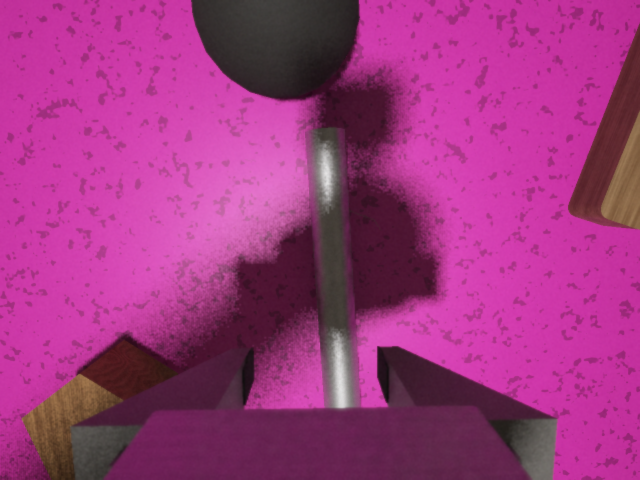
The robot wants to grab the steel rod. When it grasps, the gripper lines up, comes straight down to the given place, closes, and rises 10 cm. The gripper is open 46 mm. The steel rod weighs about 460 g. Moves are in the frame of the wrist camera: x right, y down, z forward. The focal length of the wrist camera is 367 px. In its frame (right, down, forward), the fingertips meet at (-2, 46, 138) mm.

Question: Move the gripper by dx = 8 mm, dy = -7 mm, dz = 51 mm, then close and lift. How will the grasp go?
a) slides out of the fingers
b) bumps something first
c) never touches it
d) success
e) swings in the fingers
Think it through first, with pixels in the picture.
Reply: Open fingertips: (288, 315) and (378, 314)
Their height above the table: 17 mm
Way in: clear.
The fingers overlap it by 3 mm from their tips.
They meet a corner or a slope.
That's too steep for friction to hold.
Answer: a

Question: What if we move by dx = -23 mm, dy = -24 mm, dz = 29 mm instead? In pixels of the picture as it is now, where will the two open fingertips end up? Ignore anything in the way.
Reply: (213, 287) and (315, 286)

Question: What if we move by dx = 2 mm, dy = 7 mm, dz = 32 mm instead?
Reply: (271, 354) and (370, 352)

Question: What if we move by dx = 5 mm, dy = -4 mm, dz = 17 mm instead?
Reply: (273, 341) and (382, 339)

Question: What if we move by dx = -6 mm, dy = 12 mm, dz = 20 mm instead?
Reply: (249, 374) and (356, 373)

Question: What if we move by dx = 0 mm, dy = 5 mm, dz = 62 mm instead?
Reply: (274, 333) and (359, 332)
